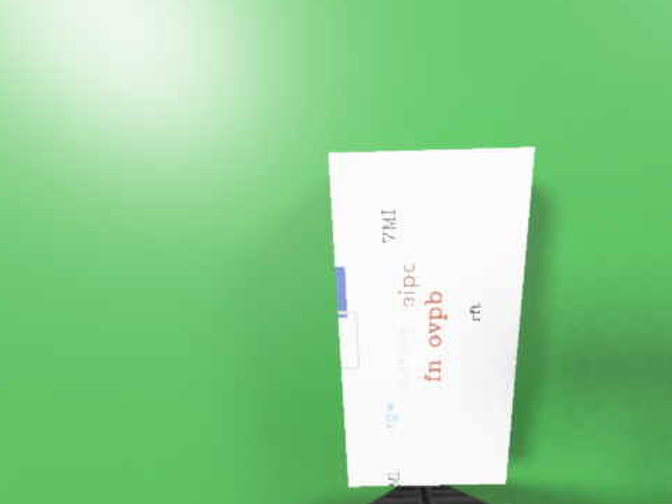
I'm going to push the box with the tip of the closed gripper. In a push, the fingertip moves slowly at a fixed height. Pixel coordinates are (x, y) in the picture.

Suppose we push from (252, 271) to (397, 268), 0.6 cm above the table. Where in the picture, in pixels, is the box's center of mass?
(423, 324)

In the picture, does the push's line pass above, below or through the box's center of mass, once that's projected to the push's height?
Above it

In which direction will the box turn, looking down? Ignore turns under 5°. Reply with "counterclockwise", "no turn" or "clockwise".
clockwise
